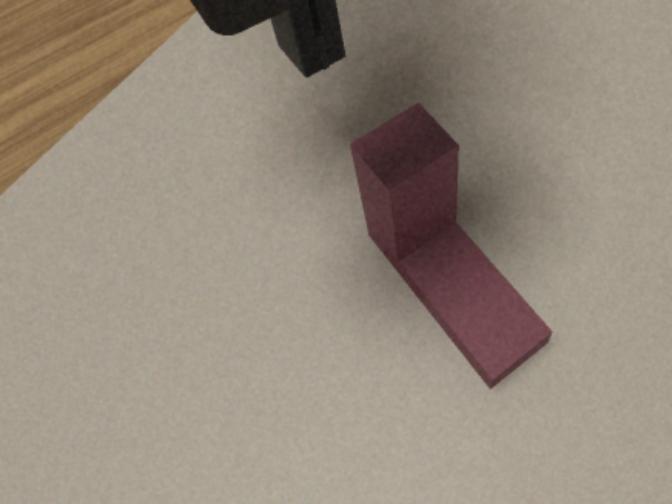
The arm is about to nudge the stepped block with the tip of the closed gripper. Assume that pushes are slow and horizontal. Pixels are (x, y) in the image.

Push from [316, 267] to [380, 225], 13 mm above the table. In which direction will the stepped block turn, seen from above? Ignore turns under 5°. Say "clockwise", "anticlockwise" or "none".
clockwise
